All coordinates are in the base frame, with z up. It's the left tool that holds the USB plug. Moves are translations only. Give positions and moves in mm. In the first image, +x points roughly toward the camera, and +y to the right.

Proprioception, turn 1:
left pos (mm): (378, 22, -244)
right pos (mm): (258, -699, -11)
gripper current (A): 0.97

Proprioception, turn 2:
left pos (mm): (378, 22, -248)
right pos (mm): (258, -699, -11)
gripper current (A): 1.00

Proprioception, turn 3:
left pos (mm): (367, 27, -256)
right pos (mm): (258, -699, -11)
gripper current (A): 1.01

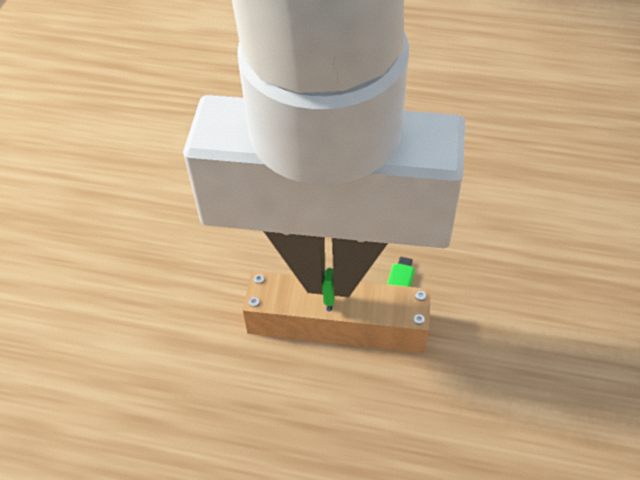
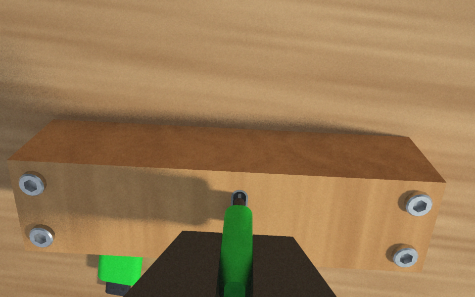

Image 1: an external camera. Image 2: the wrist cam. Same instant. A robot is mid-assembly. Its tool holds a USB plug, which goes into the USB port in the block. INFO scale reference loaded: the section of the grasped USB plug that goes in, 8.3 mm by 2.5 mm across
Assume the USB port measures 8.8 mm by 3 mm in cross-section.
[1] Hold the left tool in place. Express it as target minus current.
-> (0, 0, 0)

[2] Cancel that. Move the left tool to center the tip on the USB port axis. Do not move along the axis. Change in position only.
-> (0, 0, 0)
